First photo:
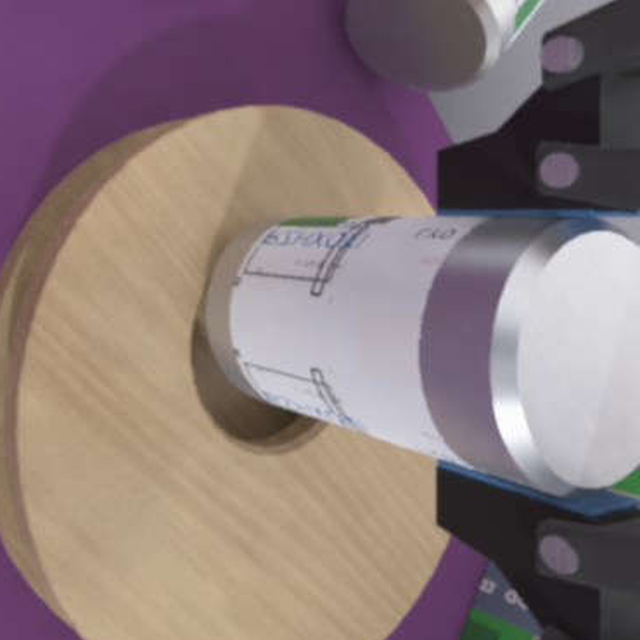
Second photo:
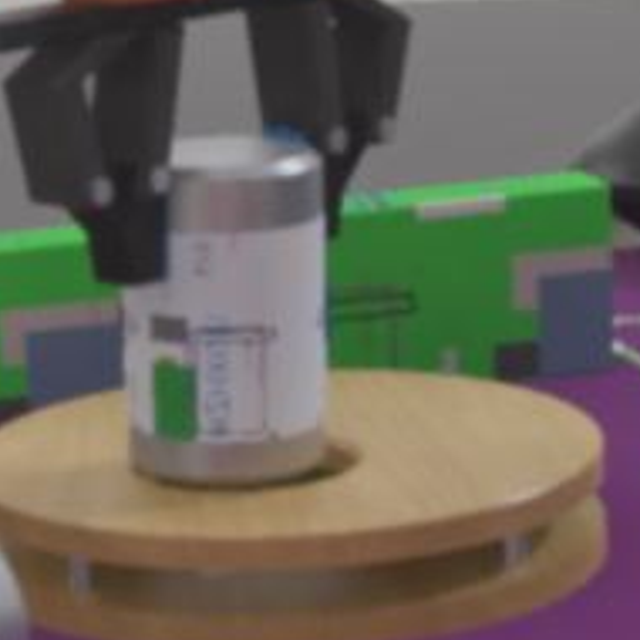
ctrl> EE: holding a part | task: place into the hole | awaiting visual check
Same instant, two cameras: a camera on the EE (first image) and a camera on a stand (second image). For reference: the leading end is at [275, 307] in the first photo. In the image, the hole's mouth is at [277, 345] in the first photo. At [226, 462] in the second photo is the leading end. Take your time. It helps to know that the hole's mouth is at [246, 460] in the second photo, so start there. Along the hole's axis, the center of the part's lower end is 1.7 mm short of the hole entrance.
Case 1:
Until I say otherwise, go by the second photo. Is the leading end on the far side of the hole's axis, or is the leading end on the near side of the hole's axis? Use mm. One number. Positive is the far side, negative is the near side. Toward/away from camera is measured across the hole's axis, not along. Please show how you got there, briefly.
The second photo: leading end at [226, 462], hole at [246, 460]
The first photo: leading end at [275, 307], hole at [277, 345]
Let g be the gap along the axis, d the offset away from the second photo's camera, and s the offset to the right in the second photo
s ≈ -3.8 mm
In the second photo it looks -0.3 mm out along the axis: 0.96 g + 0.27 d = -0.3
In the first photo it looks -7.5 mm across the axis (down is positive): 0.59 d + 0.8 s = -7.5
Solving: g = 1.8 mm, d = -7.6 mm
Answer: -7.6
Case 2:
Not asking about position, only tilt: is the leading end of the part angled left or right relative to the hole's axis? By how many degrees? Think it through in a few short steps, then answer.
Leading end at [226, 462]
50 mm back along its center line: [221, 209]
If it were straight, that would be at [211, 209]
The difference has a component of 10.3 px right
At about 5.34 px/mm, that's 10.3 / 5.34 = 1.9 mm
Its back end leans asin(1.9 / 50) = 2° that way, so its leading end points left
Answer: left, 2 deg
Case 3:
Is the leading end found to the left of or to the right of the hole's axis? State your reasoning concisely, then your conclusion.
Leading end at [226, 462], hole at [246, 460]
Gap along the axis ≈ 1.7 mm
Pushed straight in, it lands at [226, 471]
Its miss has a component of 19.9 px left
Scale that way ≈ 5.22 px/mm
Offset = 19.9 / 5.22 = 3.8 mm
Answer: left
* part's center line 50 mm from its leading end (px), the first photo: [517, 345]
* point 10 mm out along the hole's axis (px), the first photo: [315, 351]
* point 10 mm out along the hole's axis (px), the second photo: [243, 410]
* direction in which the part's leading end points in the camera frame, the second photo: [0.06, 0.97, 0.22]
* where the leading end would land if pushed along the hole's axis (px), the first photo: [269, 306]
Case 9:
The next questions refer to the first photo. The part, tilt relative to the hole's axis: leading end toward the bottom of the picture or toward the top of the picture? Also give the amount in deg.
up, 2 deg
